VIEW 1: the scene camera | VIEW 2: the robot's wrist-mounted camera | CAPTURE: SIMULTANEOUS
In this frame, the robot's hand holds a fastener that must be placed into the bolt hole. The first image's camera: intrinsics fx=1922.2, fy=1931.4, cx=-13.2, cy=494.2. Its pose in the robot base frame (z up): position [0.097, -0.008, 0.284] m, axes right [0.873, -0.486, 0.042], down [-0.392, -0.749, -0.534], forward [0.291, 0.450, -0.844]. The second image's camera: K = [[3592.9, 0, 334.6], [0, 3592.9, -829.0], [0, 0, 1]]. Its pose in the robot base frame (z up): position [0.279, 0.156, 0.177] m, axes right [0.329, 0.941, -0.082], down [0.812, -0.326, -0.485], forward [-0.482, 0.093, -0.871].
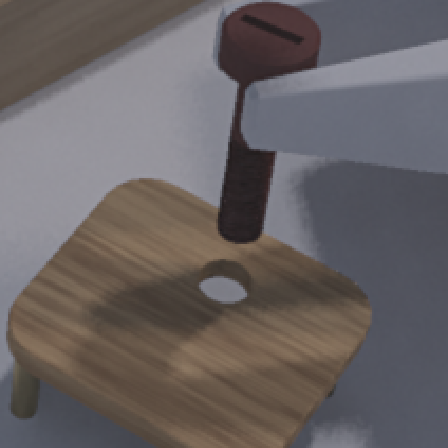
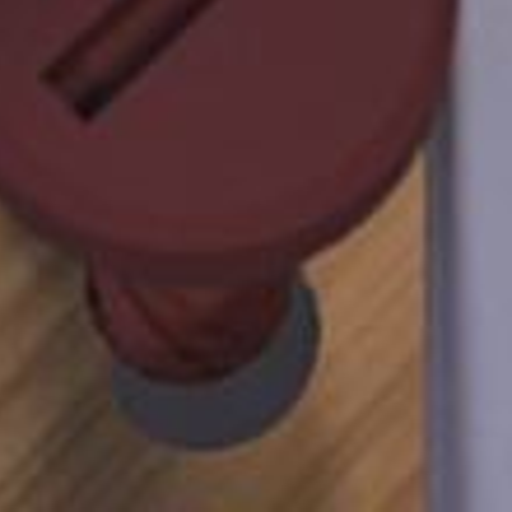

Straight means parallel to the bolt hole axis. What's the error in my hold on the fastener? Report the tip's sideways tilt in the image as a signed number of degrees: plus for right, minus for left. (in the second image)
-7°
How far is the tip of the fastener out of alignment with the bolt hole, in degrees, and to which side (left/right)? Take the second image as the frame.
7 degrees, left
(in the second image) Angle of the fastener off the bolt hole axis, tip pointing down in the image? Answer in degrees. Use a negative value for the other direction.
0
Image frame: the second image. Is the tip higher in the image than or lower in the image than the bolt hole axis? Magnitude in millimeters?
lower, 1 mm
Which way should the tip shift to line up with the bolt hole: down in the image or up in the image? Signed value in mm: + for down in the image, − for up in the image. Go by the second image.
-1
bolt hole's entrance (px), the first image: (225, 280)
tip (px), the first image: (239, 229)
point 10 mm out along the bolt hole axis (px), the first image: (234, 243)
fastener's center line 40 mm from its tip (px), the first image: (271, 33)
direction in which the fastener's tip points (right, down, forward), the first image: [-0.02, 0.63, 0.77]
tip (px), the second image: (188, 283)
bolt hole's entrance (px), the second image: (206, 331)
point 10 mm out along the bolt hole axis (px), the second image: (177, 279)
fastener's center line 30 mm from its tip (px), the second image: (193, 72)
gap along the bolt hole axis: 13 mm
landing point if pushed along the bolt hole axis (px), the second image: (224, 348)
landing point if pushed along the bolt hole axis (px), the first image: (228, 277)
